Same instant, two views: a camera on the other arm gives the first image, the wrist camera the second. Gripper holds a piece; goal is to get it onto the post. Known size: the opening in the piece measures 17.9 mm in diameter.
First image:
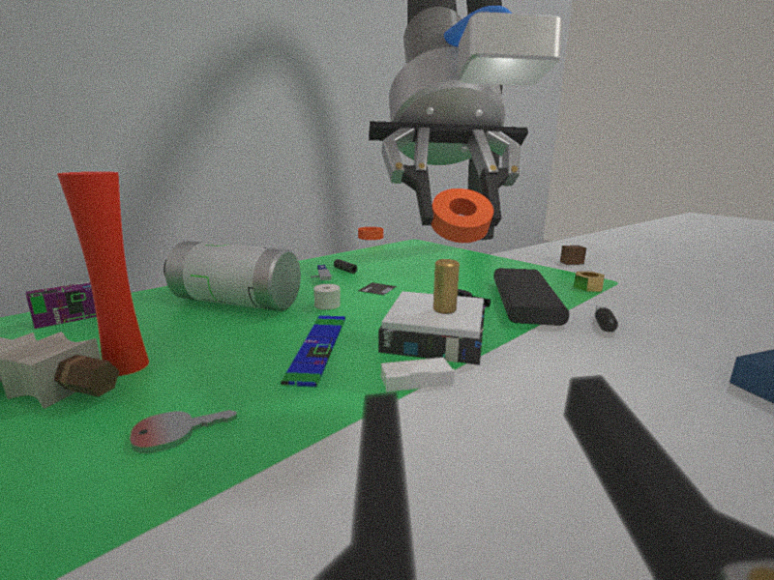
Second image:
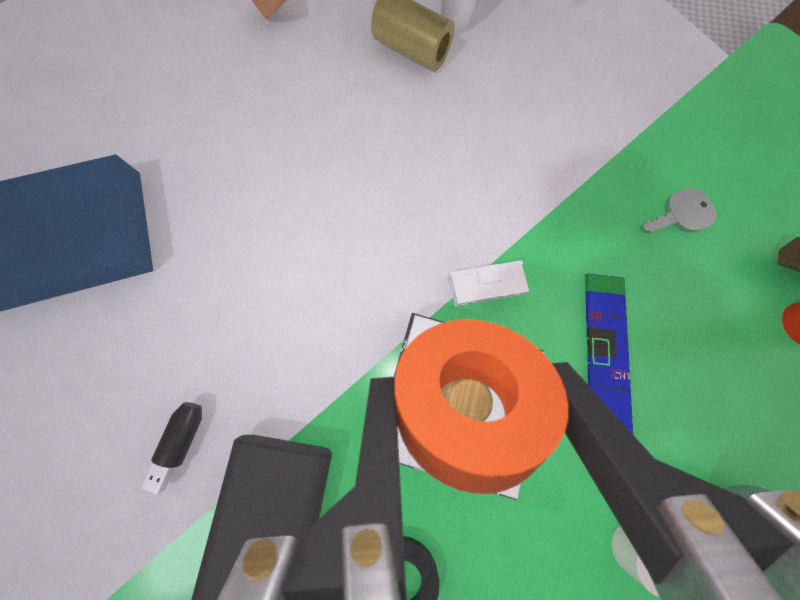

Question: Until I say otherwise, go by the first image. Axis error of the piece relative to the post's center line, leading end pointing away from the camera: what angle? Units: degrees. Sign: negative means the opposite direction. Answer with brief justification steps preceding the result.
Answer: If it were straight, the piece would be seen about 81° from end-on
It's seen about 50° from end-on
Its rear end leans 81 - 50 = 31° towards the camera, so its leading end points away from the camera
Answer: 31

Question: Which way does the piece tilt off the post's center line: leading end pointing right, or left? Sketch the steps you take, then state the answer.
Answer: Leading end at [459, 223]
10 mm back along its center line: [461, 211]
If it were straight, that would be at [459, 207]
The difference has a component of 2.0 px right
At about 1.57 px/mm, that's 2.0 / 1.57 = 1.3 mm
Its rear end leans asin(1.3 / 10) = 7° that way, so its leading end points left
Answer: Left
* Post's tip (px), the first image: [447, 261]
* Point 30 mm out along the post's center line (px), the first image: [449, 217]
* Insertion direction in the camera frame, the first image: [-0.01, 0.95, 0.31]
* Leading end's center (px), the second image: [469, 409]
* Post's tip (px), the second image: [470, 401]
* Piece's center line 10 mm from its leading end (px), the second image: [475, 390]
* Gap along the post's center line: 26.1 mm
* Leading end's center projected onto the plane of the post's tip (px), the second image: [451, 400]
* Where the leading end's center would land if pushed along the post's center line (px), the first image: [456, 261]
